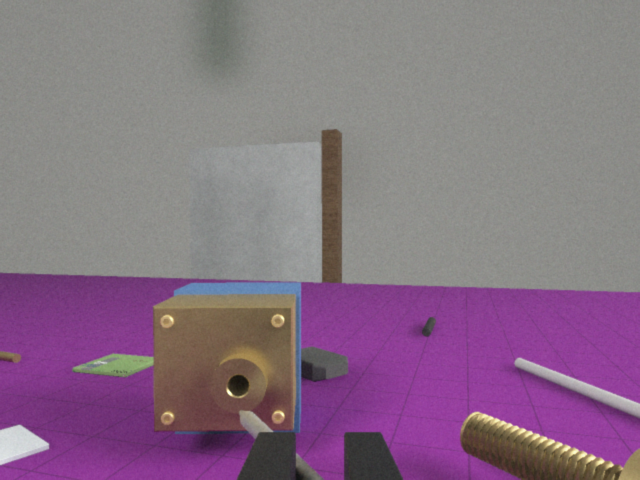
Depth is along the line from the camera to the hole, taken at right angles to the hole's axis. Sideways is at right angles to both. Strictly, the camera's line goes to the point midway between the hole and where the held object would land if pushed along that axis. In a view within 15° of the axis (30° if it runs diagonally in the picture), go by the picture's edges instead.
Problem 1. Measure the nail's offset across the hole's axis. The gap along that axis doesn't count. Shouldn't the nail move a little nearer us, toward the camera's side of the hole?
Yes
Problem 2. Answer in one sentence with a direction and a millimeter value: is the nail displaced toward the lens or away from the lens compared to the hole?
It is displaced 5 mm away from the lens.
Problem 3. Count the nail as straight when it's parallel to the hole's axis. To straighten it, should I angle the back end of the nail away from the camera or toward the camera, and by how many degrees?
Away from the camera, 12 degrees
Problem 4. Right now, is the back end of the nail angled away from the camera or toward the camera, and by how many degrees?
Toward the camera, 12 degrees
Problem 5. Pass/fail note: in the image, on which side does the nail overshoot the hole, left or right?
Right
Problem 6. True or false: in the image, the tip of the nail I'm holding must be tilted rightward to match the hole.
True
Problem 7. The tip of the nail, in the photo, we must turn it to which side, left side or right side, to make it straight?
right
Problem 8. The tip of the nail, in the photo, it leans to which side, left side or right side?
left
